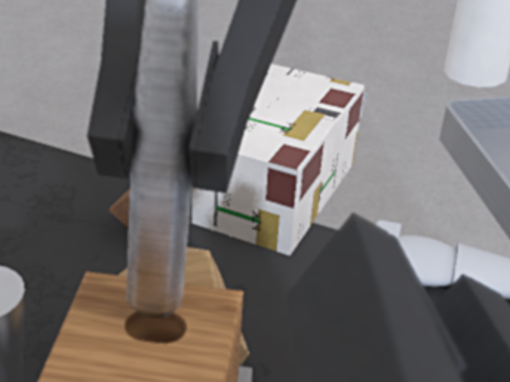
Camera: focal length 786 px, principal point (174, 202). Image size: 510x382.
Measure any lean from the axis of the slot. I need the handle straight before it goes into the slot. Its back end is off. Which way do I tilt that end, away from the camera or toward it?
Toward the camera.

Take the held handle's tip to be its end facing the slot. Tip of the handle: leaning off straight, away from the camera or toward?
Toward

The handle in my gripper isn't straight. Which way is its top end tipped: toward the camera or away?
Away from the camera.

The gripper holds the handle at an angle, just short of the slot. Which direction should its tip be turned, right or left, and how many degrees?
Right, 4 degrees

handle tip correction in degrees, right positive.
4

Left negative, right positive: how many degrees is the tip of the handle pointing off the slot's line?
-4°

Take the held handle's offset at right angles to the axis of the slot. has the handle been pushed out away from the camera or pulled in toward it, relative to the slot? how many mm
pushed out away from the camera, 4.7 mm
